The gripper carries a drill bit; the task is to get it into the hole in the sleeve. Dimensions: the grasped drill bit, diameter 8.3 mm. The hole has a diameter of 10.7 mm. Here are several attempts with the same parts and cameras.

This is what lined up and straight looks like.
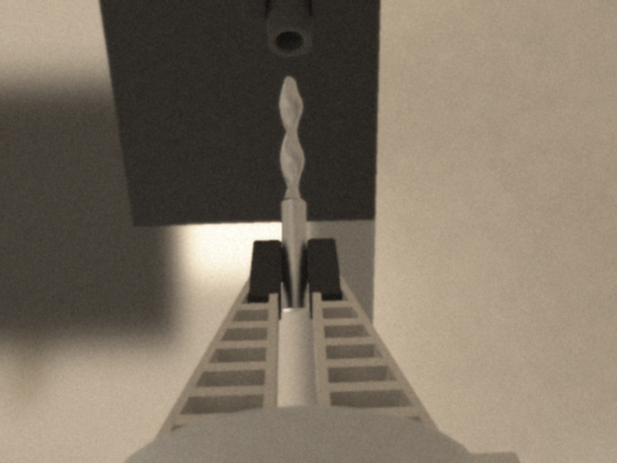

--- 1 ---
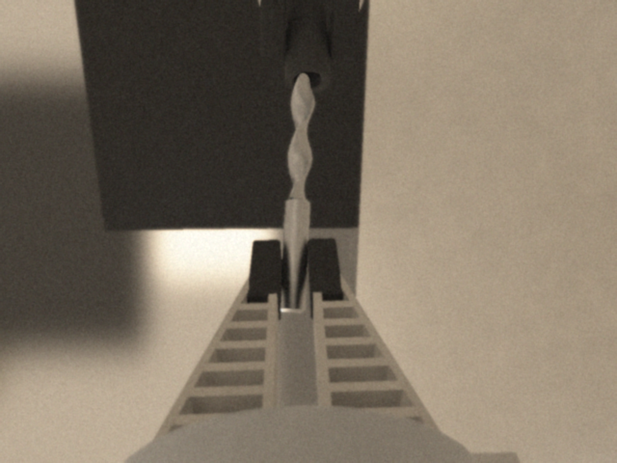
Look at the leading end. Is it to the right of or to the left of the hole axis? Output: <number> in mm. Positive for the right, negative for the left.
-1
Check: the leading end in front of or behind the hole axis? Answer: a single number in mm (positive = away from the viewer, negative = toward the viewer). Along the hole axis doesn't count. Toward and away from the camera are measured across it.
-6
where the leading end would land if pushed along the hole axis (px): (303, 71)

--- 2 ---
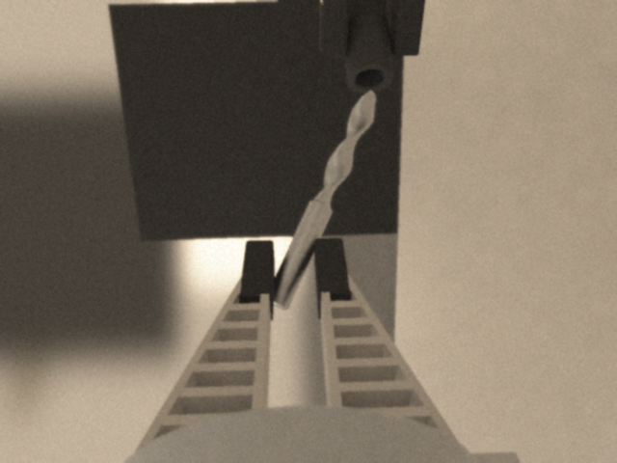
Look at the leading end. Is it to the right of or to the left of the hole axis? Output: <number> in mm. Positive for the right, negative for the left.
0
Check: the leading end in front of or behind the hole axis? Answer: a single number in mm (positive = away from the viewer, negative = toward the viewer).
+2
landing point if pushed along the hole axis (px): (369, 83)

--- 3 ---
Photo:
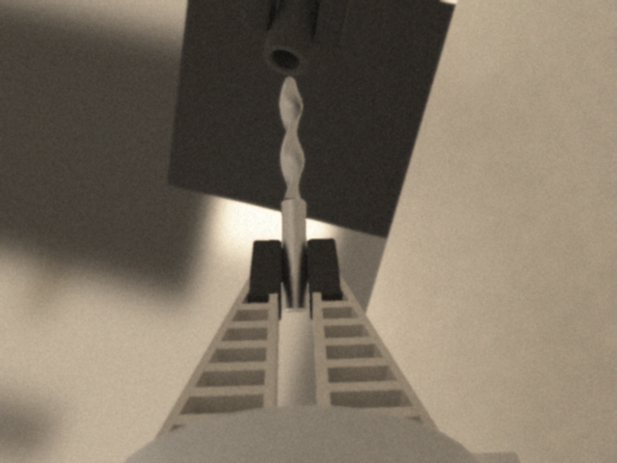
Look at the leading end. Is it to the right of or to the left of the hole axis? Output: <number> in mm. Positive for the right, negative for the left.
+4
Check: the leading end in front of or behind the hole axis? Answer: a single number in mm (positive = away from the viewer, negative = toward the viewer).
+3
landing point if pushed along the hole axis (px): (294, 70)
